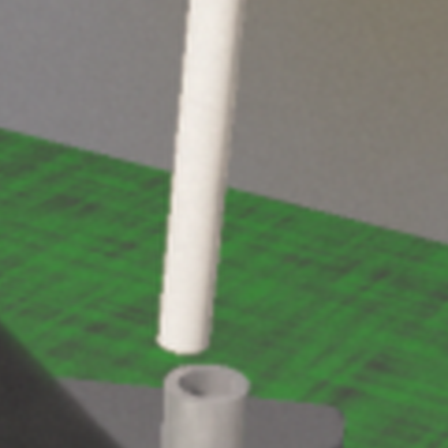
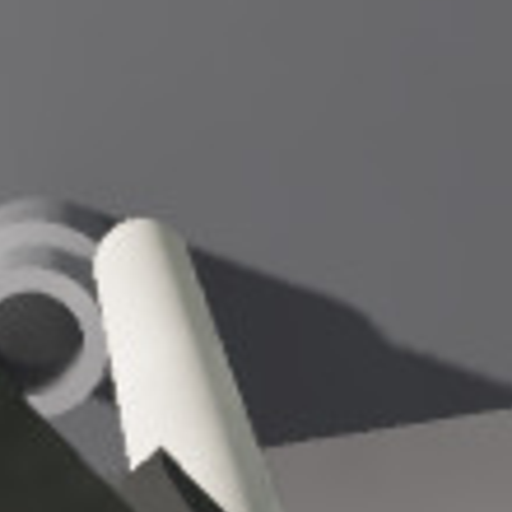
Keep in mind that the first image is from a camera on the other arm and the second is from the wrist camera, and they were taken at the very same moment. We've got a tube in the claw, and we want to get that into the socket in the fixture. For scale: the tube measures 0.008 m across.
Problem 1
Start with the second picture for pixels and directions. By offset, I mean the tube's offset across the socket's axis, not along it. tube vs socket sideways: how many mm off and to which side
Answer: 9 mm, right

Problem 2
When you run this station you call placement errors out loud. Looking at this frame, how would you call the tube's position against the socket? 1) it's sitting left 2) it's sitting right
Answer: 2

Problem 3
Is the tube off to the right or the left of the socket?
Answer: It's off to the right.

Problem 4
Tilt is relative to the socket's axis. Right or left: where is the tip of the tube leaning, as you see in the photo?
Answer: left

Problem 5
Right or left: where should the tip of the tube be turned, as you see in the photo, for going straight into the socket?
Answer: right

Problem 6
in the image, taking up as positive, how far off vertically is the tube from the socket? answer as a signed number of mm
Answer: +7 mm

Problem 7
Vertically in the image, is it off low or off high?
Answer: High

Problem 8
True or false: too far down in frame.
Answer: False

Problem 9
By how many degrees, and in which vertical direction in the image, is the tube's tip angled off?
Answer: 3° up

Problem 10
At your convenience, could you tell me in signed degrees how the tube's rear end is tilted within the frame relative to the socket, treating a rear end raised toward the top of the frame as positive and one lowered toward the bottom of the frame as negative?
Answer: -3°
